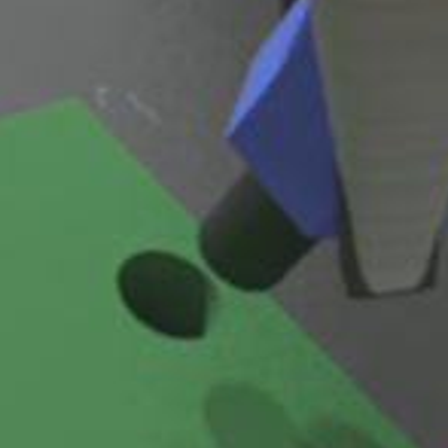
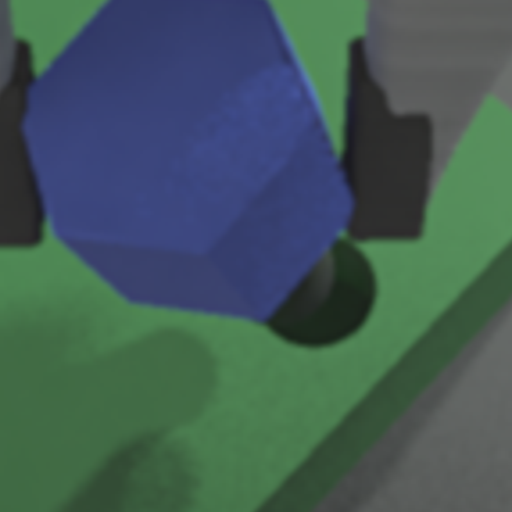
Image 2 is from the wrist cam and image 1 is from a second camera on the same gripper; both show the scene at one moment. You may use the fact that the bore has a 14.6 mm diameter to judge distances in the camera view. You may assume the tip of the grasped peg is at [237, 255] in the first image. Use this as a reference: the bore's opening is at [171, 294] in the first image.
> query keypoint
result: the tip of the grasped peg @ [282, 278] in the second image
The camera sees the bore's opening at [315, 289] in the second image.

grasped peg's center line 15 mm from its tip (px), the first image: [297, 188]
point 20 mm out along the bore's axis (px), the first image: [239, 191]
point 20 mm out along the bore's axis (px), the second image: [301, 221]
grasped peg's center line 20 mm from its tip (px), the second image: [230, 208]
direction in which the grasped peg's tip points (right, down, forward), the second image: [0.24, 0.28, 0.93]
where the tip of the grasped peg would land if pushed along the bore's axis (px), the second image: [292, 316]
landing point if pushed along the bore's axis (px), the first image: [195, 316]
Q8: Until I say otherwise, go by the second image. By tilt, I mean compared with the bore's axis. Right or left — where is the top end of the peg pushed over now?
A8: It is pushed over to the left.
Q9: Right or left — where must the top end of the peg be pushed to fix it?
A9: It must be pushed to the right.
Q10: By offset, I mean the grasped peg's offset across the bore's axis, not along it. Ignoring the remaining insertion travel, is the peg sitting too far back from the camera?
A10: No.
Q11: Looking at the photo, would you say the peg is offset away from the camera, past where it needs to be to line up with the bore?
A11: No
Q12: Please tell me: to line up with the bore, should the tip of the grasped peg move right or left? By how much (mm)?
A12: 3.3 mm right
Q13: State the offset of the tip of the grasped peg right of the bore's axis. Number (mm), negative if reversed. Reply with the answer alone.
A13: -3.3
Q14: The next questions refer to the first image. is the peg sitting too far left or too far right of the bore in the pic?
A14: too far right
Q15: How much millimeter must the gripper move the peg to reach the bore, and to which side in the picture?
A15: 4.1 mm to the left
